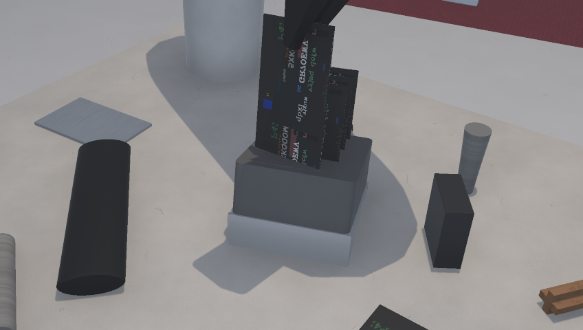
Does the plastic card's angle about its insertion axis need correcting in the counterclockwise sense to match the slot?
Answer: Yes.
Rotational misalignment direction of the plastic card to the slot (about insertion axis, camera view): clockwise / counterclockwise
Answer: clockwise
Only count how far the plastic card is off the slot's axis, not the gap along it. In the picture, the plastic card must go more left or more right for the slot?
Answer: More right
